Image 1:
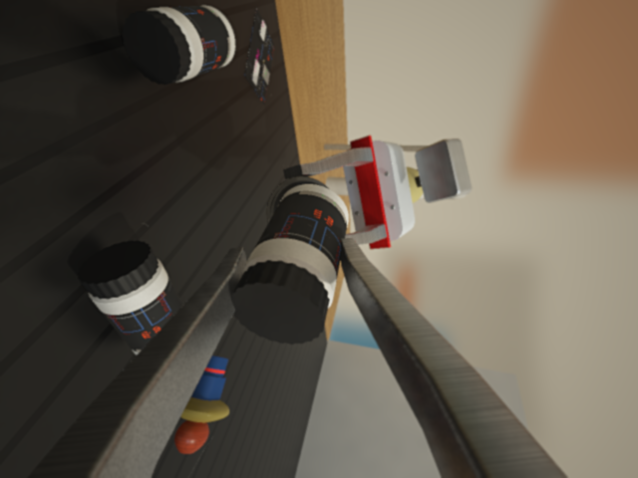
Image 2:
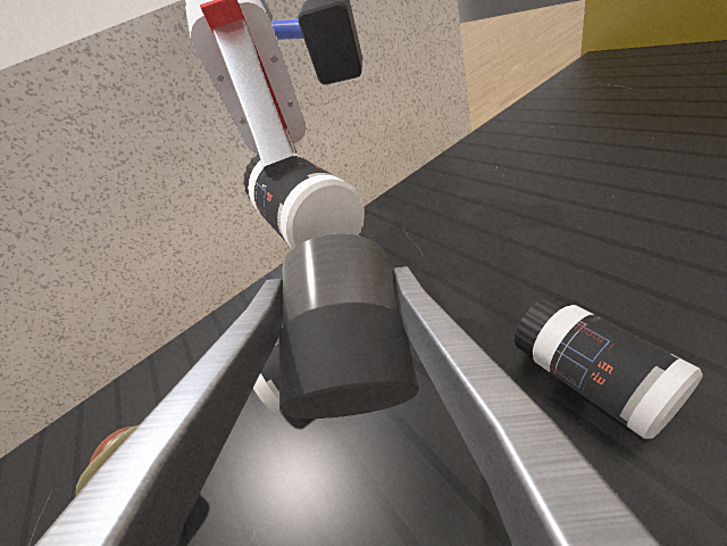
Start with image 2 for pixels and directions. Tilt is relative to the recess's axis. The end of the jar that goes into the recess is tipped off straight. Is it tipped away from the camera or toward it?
toward
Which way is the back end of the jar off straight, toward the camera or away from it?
Away from the camera, by 23°.
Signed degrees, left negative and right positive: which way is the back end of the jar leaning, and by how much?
-25°
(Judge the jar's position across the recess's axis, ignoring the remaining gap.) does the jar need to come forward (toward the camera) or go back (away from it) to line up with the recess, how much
back, 6.7 mm
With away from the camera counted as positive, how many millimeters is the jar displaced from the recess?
-6.7 mm
